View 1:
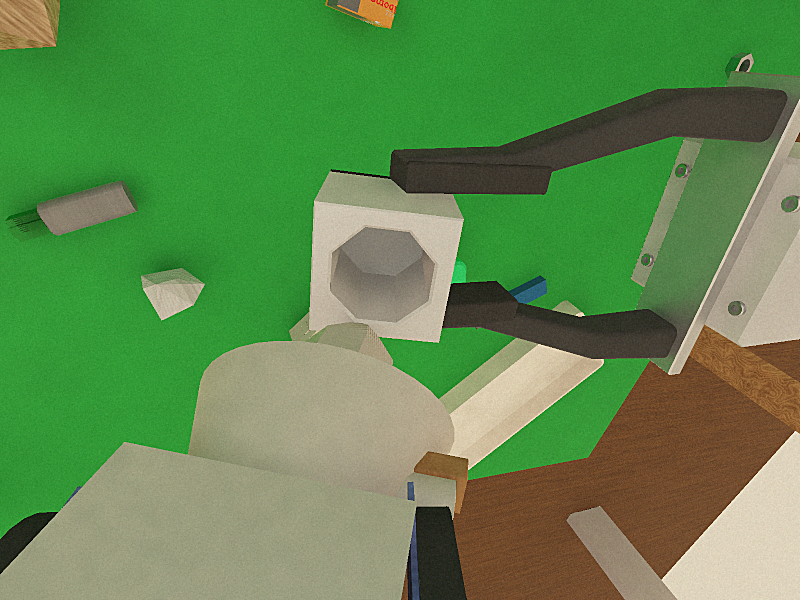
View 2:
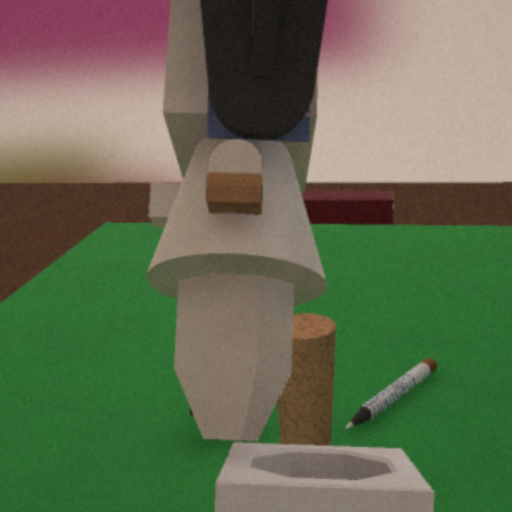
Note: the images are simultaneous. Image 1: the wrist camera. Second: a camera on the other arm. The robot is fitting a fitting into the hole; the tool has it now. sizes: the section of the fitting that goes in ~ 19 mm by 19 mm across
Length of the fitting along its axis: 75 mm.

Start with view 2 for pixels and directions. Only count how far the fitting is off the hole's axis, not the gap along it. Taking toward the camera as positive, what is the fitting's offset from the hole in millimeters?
-4 mm
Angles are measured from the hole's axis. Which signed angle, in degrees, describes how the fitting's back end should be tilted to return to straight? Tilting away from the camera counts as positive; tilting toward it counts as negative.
-10°
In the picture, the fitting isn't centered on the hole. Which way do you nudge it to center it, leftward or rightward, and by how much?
Rightward, 14 mm
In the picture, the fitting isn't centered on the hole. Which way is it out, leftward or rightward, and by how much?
Leftward, 14 mm
